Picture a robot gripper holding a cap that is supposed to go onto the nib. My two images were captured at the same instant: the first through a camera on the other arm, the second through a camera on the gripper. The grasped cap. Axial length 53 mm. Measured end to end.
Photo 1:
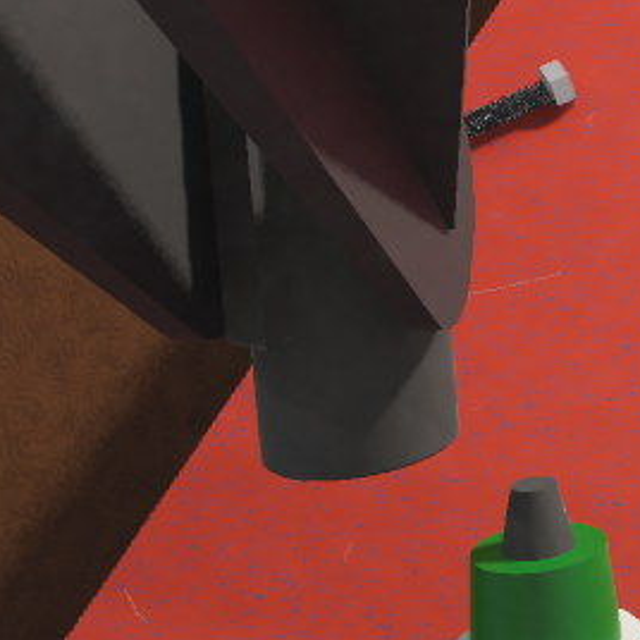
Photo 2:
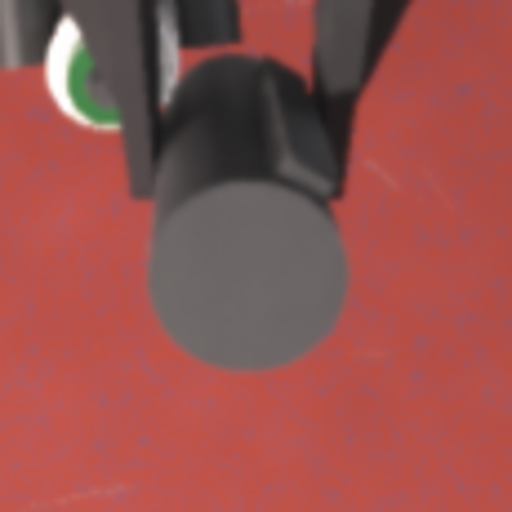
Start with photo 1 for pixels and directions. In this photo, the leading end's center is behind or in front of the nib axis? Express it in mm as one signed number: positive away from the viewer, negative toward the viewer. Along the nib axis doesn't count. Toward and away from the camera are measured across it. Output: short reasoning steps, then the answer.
Photo 1: leading end at [362, 444], nib at [533, 483]
Photo 2: leading end at [232, 121], nib at [107, 94]
Let g be the gap along the axis, d the offset away from photo 1's camera, and s the offset to the right in photo 1
s ≈ -13.1 mm
In photo 1 it looks 4.6 mm out along the axis: 0.96 g + 0.29 d + 0.02 s = 4.6
In photo 2 it looks 0.1 mm out along the axis: 0.27 g + 0.85 d + 0.45 s = 0.1
Solving: g = 3.2 mm, d = 6.0 mm
Answer: 6.0

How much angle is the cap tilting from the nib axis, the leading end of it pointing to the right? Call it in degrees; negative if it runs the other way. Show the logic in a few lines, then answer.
Leading end at [362, 444]
10 mm back along its center line: [351, 322]
If it were straight, that would be at [352, 320]
The difference has a component of 1.2 px to the left
At about 12.66 px/mm, that's 1.2 / 12.66 = 0.1 mm
Its rear end leans asin(0.1 / 10) = 1° that way, so its leading end points to the right
Answer: 1

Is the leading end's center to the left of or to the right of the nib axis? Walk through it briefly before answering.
Leading end at [362, 444], nib at [533, 483]
Gap along the axis ≈ 3.2 mm
Pushed straight on, it lands at [365, 484]
Its miss has a component of 167.9 px to the left
Scale that way ≈ 12.79 px/mm
Offset = 167.9 / 12.79 = 13.1 mm
Answer: left

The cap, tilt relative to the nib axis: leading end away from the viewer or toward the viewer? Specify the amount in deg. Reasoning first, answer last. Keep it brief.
If it were straight, the cap would be seen about 75° from end-on
It's seen about 72° from end-on
Its rear end leans 75 - 72 = 3° toward the viewer, so its leading end points away from the viewer
Answer: away, 3 degrees

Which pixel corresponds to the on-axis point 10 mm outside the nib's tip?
[522, 355]

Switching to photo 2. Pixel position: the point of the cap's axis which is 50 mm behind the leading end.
[247, 265]

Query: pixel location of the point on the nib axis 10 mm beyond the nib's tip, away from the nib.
[102, 119]

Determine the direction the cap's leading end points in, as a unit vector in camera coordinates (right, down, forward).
[-0.09, -0.33, 0.94]

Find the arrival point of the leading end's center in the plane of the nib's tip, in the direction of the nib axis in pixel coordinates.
[231, 113]

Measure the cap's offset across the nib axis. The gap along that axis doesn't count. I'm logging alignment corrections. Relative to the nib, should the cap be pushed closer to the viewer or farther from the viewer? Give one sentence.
It should be pushed closer to the viewer.

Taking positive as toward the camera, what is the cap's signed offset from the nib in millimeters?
-1.6 mm
